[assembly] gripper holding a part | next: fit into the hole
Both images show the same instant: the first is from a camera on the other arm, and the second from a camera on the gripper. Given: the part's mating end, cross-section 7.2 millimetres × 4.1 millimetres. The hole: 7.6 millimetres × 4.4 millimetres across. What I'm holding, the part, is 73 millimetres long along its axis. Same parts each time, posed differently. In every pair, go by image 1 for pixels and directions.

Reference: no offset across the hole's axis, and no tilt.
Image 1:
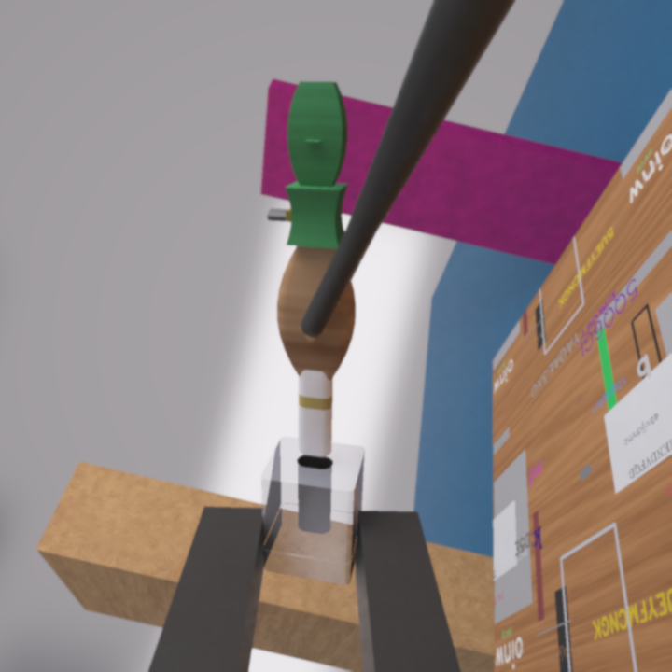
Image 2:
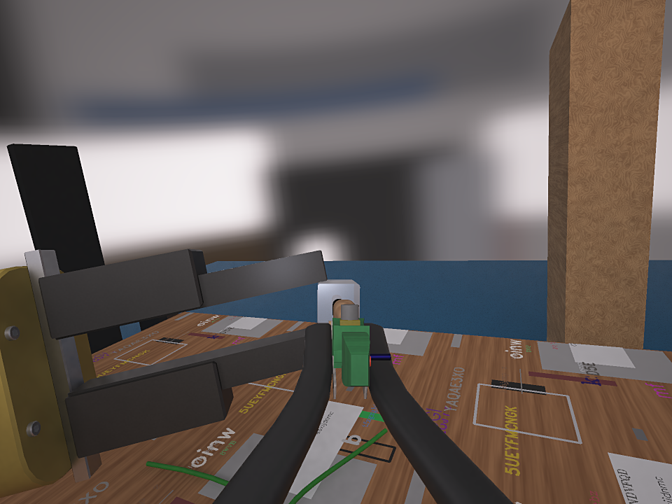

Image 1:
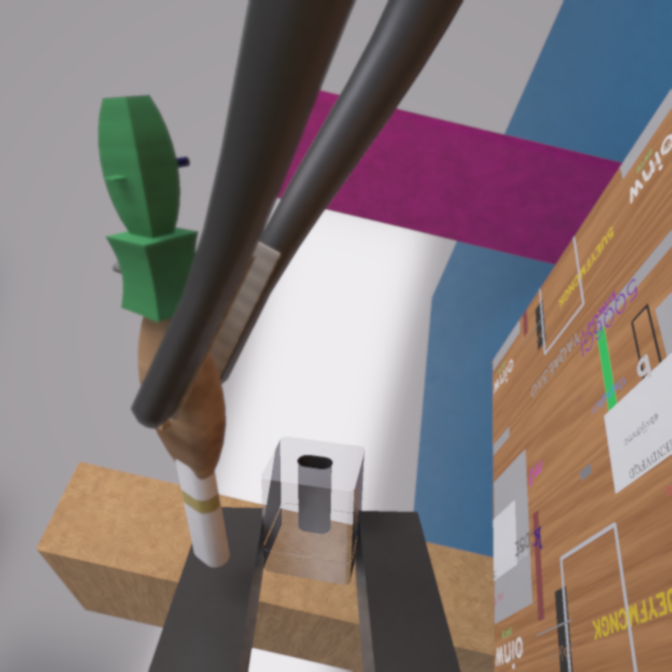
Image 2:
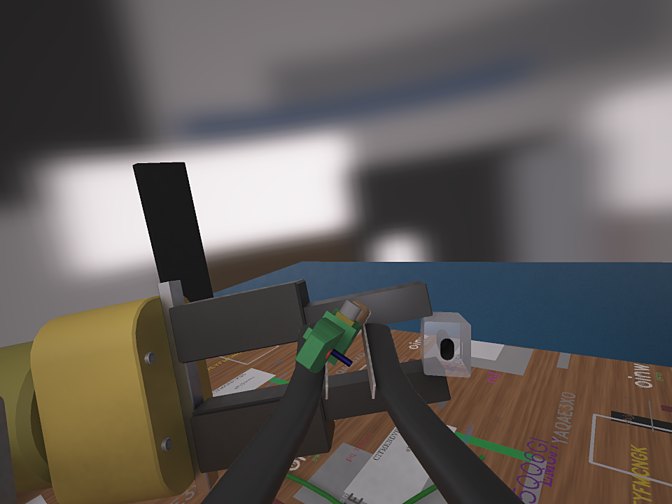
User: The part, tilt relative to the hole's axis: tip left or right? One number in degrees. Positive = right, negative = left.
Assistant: 5
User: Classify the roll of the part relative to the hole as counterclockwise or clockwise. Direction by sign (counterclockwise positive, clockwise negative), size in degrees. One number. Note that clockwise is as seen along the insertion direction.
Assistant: -30
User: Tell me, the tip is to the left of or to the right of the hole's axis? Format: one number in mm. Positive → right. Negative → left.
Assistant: -20
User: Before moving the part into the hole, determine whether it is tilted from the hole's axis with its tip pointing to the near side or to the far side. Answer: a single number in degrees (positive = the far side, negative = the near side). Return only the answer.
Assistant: 0

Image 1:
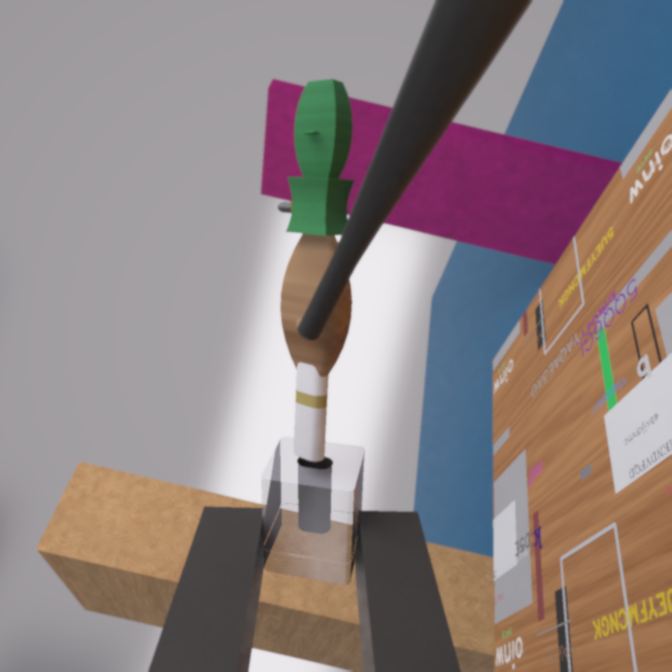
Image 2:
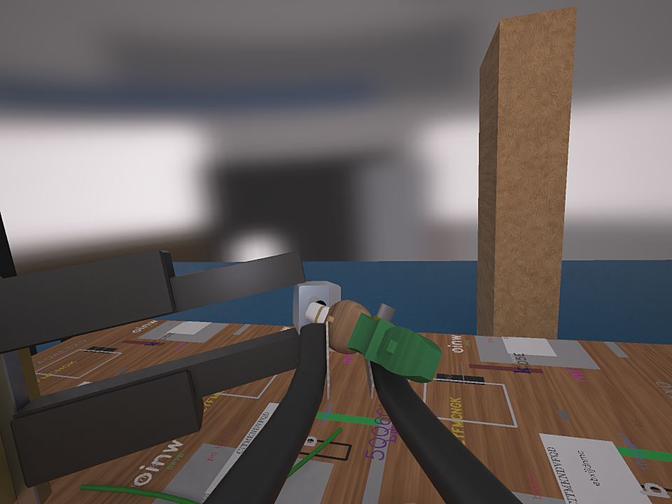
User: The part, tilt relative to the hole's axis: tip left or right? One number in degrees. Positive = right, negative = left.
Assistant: -2
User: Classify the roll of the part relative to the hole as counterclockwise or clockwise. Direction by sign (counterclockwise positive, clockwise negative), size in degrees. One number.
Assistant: -26
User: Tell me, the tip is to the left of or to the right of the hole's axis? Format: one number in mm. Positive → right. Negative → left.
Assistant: -1
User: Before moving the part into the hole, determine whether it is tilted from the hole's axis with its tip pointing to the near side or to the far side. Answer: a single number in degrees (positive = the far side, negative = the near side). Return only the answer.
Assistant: -10

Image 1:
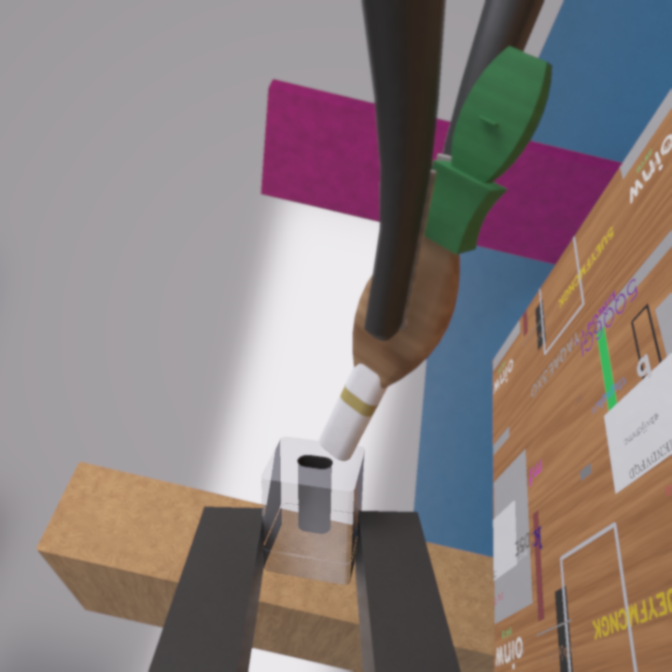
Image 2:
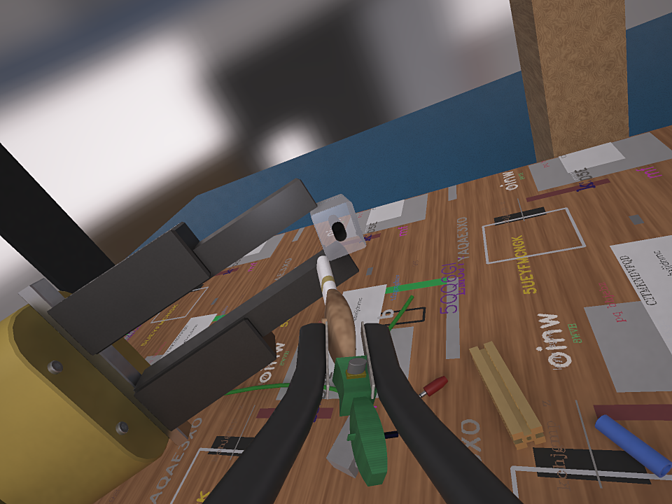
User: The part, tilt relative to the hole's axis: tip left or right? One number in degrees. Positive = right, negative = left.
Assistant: -20
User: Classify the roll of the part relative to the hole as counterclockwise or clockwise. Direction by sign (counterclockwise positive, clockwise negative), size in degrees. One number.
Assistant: -23
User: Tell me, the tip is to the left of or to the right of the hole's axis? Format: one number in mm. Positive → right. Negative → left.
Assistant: 4
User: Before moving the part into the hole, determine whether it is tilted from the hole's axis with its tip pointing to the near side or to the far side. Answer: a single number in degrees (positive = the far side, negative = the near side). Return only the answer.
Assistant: 7

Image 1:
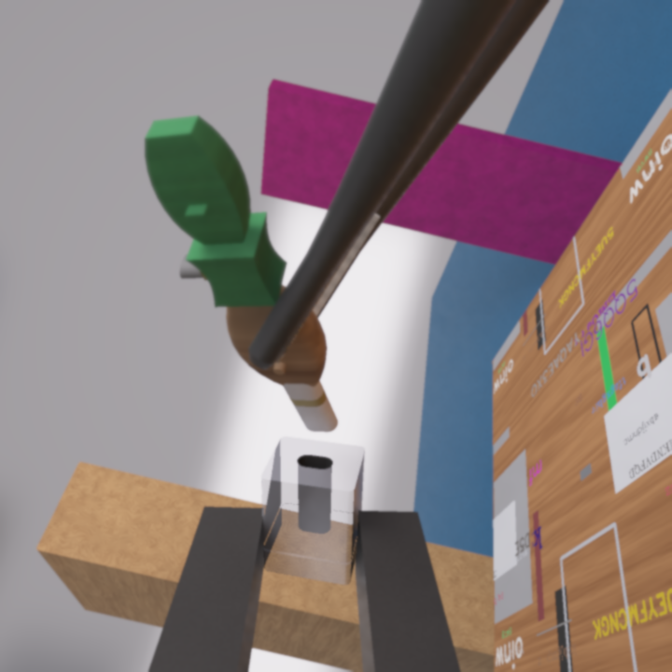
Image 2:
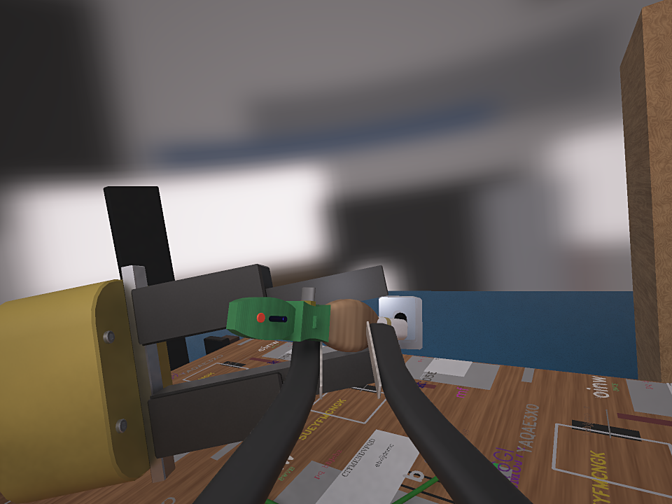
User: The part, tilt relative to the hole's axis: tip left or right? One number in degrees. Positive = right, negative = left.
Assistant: 14
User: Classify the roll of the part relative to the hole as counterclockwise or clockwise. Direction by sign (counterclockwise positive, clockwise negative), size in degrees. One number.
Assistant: 0
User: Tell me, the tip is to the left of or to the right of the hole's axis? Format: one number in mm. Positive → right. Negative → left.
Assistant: 1
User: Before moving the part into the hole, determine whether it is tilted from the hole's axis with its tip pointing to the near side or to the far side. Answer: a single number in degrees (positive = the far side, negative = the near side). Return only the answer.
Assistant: 32

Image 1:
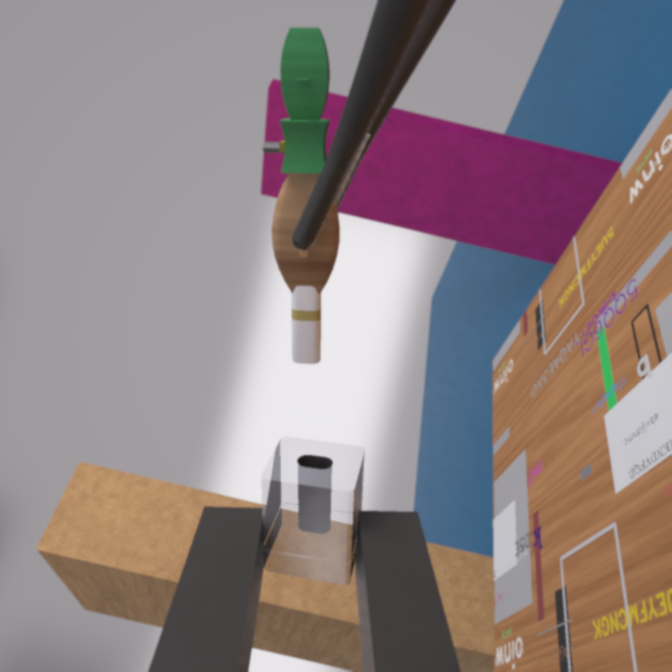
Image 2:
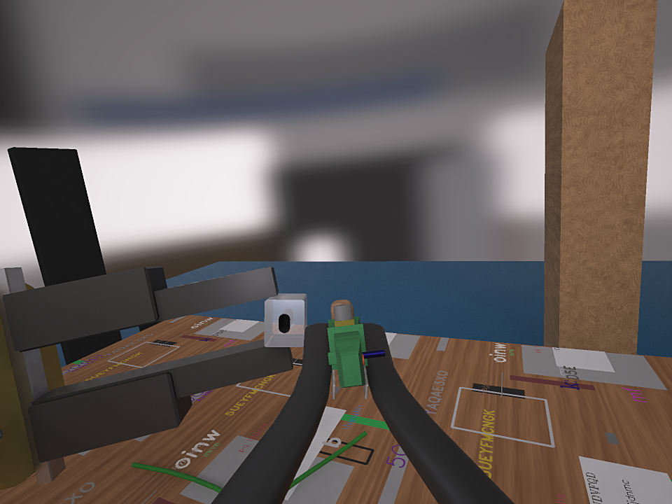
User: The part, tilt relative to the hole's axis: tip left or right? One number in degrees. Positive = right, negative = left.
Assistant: 0
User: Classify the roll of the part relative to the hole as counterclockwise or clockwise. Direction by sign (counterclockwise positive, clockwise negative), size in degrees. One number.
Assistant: 7
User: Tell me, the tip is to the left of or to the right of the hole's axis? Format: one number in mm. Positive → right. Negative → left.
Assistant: -2
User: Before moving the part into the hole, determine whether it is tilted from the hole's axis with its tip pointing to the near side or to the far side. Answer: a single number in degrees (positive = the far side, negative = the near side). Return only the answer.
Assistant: 1
